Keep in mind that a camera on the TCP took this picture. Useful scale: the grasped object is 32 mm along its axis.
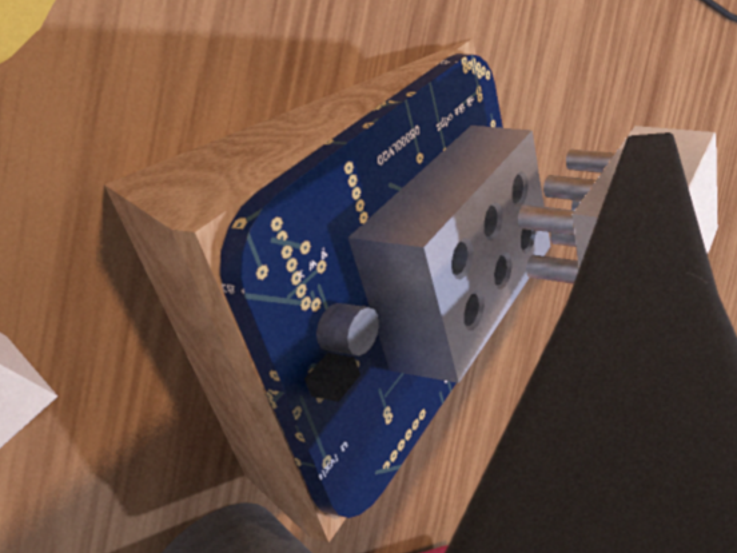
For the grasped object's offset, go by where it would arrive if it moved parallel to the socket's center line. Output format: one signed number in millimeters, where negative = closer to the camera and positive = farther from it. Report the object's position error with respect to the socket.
13
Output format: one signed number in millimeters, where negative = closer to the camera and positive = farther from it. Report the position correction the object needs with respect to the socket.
-13
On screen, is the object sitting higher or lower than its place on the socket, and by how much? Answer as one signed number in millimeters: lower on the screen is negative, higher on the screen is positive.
+9 mm
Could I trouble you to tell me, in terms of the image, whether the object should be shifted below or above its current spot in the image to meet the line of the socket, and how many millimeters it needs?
Below, 9 mm
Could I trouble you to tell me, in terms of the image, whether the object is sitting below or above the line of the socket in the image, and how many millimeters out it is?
Above, 9 mm
